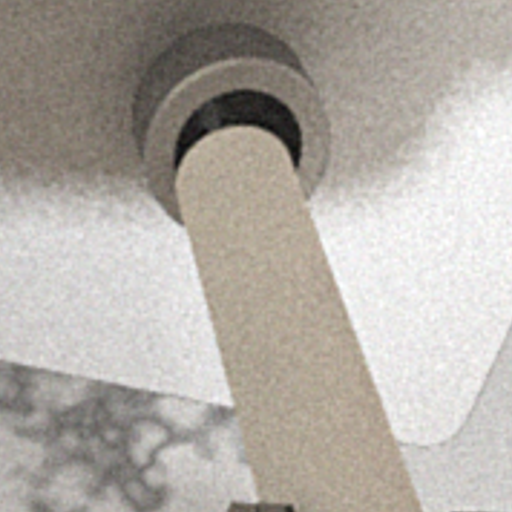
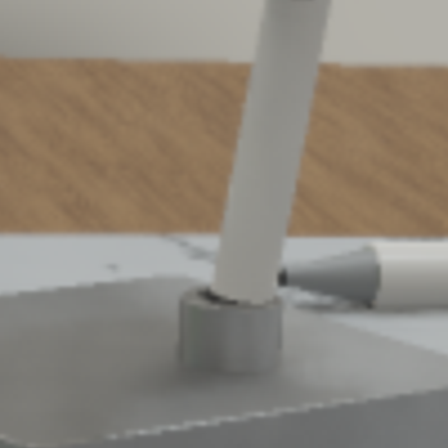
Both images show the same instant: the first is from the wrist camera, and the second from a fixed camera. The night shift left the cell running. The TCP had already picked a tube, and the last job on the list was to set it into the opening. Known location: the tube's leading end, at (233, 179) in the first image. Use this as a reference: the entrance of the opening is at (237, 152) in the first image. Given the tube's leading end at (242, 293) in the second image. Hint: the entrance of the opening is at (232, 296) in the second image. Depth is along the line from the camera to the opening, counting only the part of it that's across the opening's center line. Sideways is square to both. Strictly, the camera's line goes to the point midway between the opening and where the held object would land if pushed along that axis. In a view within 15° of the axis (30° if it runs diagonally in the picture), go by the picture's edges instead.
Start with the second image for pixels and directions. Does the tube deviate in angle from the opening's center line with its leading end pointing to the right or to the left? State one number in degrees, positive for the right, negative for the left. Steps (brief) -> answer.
Leading end at (242, 293)
30 mm back along its center line: (278, 103)
If it were straight, that would be at (253, 98)
The difference has a component of 25.5 px to the right
At about 6.66 px/mm, that's 25.5 / 6.66 = 3.8 mm
Its tail end leans asin(3.8 / 30) = 7° that way, so its leading end points to the left
Final answer: -7

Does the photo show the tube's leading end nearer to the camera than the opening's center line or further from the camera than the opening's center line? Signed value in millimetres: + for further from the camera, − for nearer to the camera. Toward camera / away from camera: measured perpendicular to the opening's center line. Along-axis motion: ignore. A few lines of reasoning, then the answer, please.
The second image: leading end at (242, 293), opening at (232, 296)
The first image: leading end at (233, 179), opening at (237, 152)
Let g be the gap along the axis, d the offset away from the second image's camera, and s the offset to the right in the second image
s ≈ 1.5 mm
In the second image it looks 0.5 mm out along the axis: 0.98 g + 0.21 d = 0.5
In the first image it looks -1.2 mm across the axis (right is positive): 0.99 d + 0.16 s = -1.2
Solving: g = 0.8 mm, d = -1.5 mm
Final answer: -1.5

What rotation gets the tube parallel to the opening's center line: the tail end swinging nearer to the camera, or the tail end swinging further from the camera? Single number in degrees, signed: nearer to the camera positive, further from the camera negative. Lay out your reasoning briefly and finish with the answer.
If it were straight, the tube would be seen about 78° from end-on
It's seen about 75° from end-on
Its tail end leans 78 - 75 = 3° nearer to the camera, so its leading end points further from the camera
Final answer: -3

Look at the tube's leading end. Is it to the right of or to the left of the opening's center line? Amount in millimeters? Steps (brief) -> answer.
Leading end at (242, 293), opening at (232, 296)
Gap along the axis ≈ 0.8 mm
Pushed straight in, it lands at (241, 298)
Its miss has a component of 9.7 px to the right
Scale that way ≈ 6.56 px/mm
Offset = 9.7 / 6.56 = 1.5 mm
Final answer: 1.5 mm right
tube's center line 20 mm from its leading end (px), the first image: (275, 309)
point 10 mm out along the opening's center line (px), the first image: (256, 196)
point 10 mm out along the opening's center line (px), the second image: (235, 232)
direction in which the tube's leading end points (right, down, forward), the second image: [-0.18, 0.94, 0.29]
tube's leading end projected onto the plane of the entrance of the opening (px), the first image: (232, 175)
